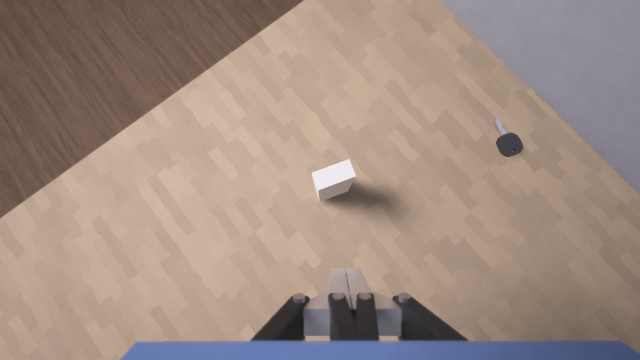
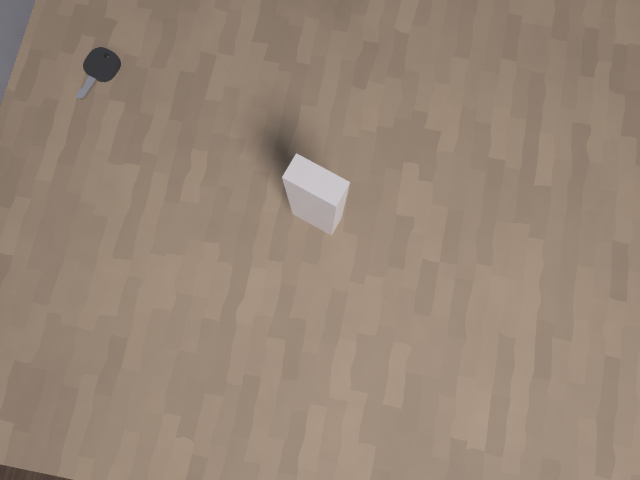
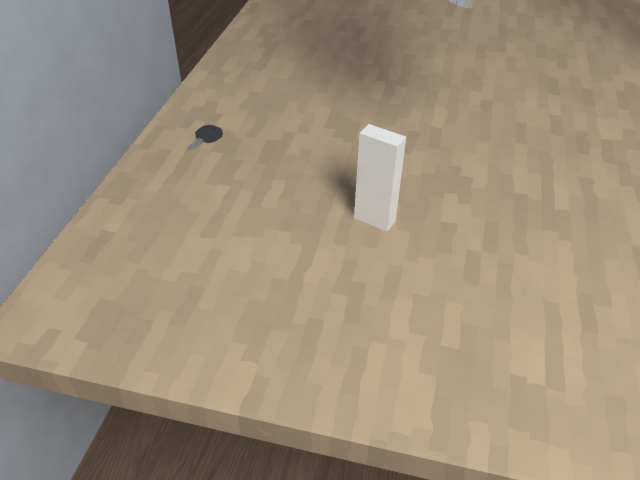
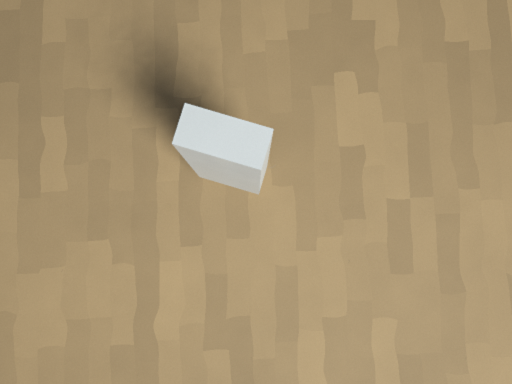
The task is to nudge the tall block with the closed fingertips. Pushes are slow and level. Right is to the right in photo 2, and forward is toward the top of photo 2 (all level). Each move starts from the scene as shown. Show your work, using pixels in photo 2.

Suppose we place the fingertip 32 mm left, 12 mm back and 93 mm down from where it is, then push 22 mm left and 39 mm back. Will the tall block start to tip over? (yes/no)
Center of mass: [316, 200]
Path: [350, 124] to [311, 191]
The push is 80 mm up, and the edge of the base is 8 mm past the center of mass.
Tipping takes table friction over about 0.1, and most tables have more.
Answer: yes

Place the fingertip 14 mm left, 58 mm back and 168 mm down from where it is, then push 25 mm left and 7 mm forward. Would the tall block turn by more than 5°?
Center of mass: [316, 200]
Path: [369, 228] to [335, 219]
The line of the push goes through the center of mass.
That leaves almost no lever to turn it.
Answer: No
